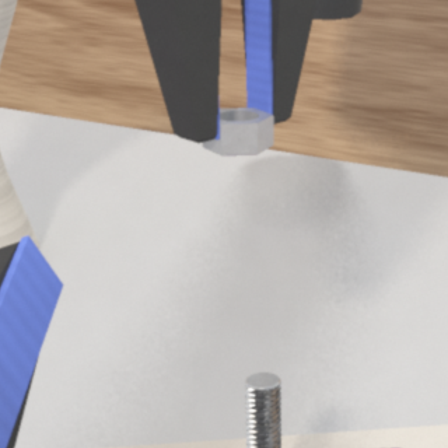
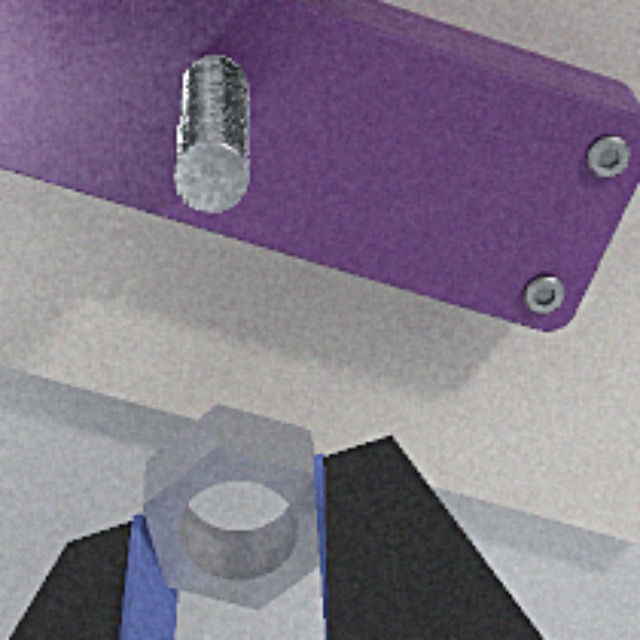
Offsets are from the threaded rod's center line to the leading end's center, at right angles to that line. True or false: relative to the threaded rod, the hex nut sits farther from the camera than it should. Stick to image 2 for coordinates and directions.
True
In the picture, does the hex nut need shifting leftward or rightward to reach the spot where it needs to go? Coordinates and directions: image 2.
It needs shifting leftward.
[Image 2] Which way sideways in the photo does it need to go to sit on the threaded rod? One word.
left
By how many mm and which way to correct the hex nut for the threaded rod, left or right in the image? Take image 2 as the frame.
3 mm left
